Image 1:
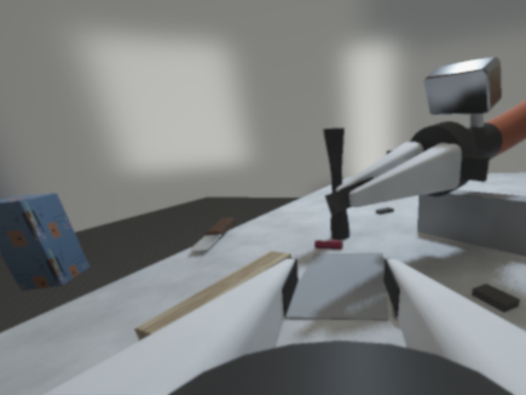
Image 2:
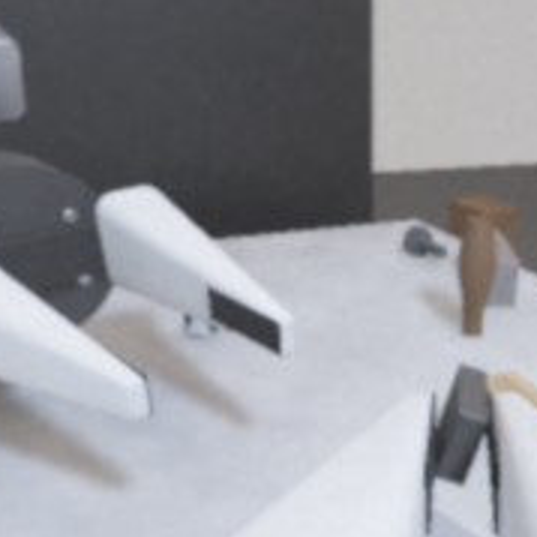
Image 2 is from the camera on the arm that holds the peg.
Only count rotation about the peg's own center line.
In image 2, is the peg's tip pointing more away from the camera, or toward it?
away
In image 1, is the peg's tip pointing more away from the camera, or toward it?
toward
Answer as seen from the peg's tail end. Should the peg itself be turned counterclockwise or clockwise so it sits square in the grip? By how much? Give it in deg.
counterclockwise, 20 deg
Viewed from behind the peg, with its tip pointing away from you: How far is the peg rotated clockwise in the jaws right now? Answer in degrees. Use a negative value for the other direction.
20
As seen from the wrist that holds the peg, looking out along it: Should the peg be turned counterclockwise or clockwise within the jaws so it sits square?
counterclockwise
